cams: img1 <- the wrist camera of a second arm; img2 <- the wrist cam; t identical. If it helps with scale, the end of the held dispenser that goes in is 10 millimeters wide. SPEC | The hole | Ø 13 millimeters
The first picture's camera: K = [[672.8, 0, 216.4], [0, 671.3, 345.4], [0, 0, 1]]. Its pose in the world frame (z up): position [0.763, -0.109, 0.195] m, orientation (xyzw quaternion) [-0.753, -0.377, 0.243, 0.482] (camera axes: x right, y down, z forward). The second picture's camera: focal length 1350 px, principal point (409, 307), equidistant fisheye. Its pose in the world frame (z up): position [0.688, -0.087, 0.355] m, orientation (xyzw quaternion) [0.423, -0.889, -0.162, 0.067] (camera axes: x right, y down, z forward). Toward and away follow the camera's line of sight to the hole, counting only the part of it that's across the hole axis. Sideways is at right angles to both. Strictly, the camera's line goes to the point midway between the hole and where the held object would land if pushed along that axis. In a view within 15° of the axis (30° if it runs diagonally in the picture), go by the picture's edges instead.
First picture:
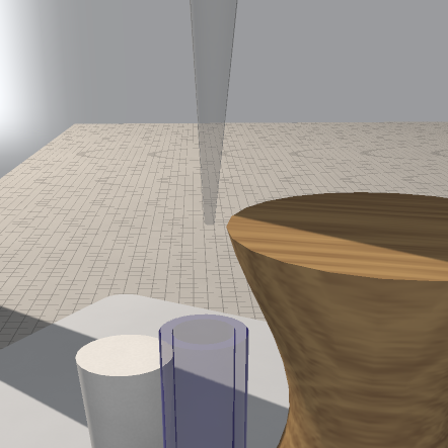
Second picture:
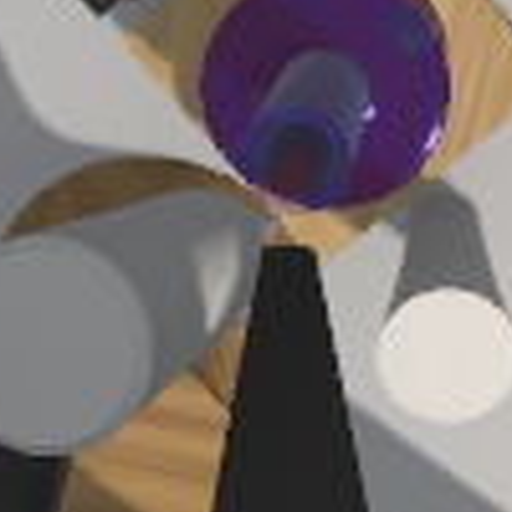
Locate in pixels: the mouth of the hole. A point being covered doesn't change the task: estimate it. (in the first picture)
(203, 331)
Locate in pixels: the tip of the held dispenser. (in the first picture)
(209, 222)
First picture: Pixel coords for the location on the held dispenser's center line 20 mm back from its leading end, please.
(211, 120)
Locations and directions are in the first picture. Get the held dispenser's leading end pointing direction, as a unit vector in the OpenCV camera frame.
[-0.02, 0.80, 0.60]
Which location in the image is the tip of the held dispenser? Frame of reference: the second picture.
(275, 219)
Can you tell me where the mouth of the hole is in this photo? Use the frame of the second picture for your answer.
(295, 160)
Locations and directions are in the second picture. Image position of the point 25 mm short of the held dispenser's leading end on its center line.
(246, 235)
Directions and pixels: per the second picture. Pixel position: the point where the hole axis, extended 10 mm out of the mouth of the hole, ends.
(289, 175)
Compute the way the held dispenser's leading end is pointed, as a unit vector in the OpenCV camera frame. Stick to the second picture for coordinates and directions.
[0.05, -0.15, 0.99]
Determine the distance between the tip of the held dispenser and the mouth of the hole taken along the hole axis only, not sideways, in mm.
22
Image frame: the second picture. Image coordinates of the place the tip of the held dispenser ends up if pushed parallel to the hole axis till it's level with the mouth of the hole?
(289, 182)
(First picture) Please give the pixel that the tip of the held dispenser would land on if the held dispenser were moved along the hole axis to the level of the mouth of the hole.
(210, 324)
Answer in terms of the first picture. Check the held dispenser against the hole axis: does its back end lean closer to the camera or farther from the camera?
closer
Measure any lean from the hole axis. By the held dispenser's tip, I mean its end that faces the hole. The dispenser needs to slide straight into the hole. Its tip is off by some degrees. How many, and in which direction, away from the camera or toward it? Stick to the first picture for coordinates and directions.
12 degrees, away from the camera.
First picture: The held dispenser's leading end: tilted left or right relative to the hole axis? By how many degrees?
1° left
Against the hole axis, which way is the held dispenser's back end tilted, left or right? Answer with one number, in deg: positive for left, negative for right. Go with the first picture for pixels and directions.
-1
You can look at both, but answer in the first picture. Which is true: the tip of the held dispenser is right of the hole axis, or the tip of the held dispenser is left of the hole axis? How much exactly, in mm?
1 mm right
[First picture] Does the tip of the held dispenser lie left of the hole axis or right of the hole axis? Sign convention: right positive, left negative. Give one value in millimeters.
1
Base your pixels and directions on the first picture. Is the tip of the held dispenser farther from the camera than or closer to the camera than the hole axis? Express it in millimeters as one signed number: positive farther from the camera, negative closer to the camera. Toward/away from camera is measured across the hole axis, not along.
4
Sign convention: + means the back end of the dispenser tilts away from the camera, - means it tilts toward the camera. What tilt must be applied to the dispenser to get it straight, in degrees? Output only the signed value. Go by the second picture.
+10
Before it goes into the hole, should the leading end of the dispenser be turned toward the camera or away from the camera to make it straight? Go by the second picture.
toward
